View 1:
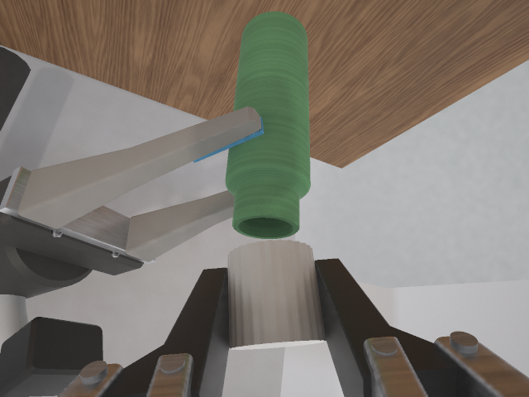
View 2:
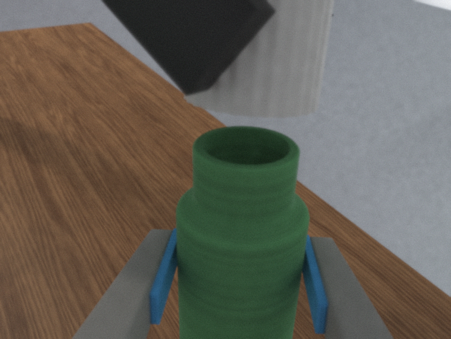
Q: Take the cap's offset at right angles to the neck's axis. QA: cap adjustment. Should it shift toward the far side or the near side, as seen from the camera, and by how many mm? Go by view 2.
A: Near side, 2.1 mm
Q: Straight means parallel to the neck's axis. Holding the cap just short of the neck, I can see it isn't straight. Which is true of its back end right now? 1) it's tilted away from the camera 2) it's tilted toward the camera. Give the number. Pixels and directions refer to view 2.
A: 1
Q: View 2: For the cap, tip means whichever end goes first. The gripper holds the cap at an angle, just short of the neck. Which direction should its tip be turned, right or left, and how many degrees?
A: Right, 2 degrees
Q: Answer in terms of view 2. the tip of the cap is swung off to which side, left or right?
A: left
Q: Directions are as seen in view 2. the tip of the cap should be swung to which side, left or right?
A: right
